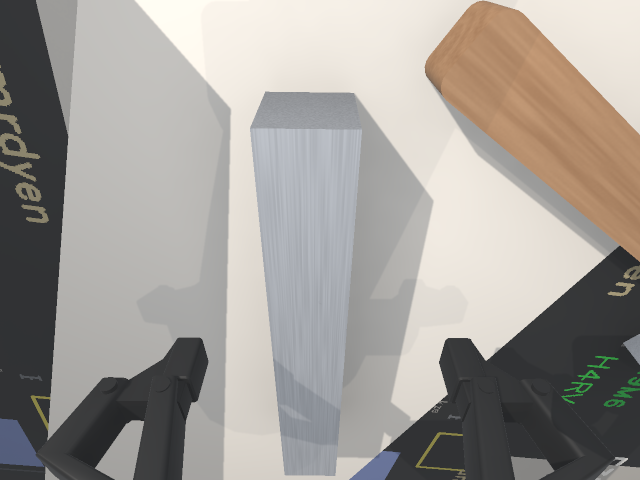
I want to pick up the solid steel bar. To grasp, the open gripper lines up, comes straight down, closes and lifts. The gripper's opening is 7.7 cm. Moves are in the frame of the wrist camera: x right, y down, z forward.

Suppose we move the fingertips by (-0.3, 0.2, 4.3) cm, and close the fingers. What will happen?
It's held firmly, and lifts cleanly.
